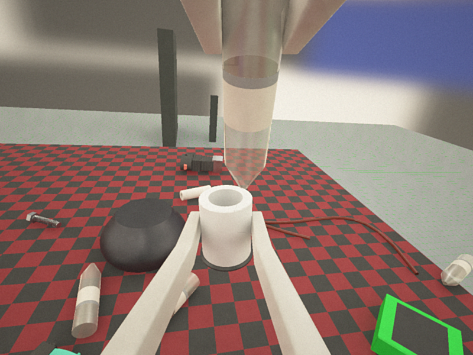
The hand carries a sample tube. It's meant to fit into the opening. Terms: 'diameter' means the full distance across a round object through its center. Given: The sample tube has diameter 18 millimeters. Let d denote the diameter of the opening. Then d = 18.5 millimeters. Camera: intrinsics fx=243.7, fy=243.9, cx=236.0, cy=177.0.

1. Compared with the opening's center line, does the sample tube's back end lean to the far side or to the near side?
near side
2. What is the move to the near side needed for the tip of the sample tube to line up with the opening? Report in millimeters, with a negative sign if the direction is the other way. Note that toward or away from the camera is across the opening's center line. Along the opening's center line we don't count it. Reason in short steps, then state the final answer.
Tip at x=243, y=185, opening at x=225, y=197
Gap along the axis ≈ 10.6 mm
Pushed straight in, it lands at x=243, y=204
Its miss has a component of 7.1 px to the near side
Scale that way ≈ 1.0 px/mm
Offset = 7.1 / 1.0 = 7.1 mm
Answer: -7.1
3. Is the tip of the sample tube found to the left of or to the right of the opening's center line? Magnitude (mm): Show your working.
Tip at x=243, y=185, opening at x=225, y=197
Gap along the axis ≈ 10.6 mm
Pushed straight in, it lands at x=243, y=204
Its miss has a component of 17.7 px right
Scale that way ≈ 1.94 px/mm
Offset = 17.7 / 1.94 = 9.1 mm
Answer: 9.1 mm right
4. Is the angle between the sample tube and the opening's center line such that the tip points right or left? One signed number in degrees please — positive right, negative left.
-1
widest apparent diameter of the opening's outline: 35 px
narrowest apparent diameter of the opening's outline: 18 px
